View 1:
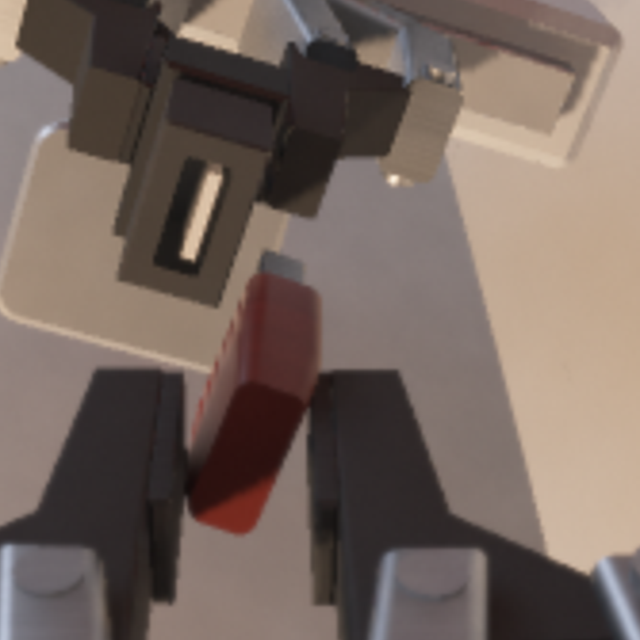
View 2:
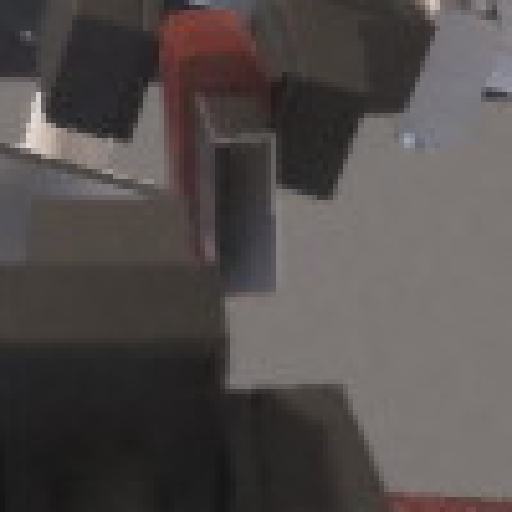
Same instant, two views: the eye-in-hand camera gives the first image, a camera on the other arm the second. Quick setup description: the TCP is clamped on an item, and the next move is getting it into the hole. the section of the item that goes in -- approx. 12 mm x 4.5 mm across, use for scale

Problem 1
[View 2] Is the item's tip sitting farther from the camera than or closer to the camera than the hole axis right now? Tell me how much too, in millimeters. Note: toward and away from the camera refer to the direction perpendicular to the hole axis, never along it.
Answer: 6.1 mm closer
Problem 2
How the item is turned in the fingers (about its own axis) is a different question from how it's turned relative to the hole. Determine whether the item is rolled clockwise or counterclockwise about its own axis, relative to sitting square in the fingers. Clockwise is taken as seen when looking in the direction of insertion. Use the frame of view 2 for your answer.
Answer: clockwise
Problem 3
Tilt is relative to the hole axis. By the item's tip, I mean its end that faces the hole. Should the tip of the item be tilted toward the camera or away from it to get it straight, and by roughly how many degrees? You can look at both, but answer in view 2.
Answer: Away from the camera, 3.5°
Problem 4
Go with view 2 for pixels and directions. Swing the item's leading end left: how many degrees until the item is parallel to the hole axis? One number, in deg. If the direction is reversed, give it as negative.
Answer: 4.3
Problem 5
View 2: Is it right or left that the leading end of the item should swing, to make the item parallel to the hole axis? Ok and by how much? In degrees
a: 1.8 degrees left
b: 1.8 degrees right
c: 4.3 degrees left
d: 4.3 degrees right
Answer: c
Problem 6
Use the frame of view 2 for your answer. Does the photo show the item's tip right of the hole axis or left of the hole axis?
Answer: right
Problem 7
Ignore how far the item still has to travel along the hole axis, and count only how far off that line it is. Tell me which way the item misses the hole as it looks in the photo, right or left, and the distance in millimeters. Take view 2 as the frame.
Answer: Right, 10.0 millimeters
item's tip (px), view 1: (264, 306)
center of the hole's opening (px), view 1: (192, 218)
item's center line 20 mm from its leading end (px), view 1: (253, 396)
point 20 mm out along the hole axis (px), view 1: (180, 313)
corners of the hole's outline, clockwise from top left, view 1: (186, 155), (234, 169), (198, 278), (151, 264)
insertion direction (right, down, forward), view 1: [0.01, -0.37, 0.93]
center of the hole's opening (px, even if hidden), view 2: (111, 312)
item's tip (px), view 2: (247, 218)
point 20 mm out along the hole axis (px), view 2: (112, 196)
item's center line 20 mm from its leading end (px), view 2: (213, 129)
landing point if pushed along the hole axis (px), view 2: (248, 225)
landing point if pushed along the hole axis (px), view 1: (264, 301)
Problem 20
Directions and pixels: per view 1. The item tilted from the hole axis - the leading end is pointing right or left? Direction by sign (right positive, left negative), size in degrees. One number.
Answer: 3.0
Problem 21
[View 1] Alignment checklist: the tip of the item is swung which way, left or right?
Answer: right
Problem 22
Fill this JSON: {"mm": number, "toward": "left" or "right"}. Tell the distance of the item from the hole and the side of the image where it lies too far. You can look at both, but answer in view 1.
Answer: {"mm": 7.7, "toward": "right"}
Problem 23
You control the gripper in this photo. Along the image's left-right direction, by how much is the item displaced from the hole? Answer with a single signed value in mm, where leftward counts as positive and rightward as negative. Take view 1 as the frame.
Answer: -7.7 mm
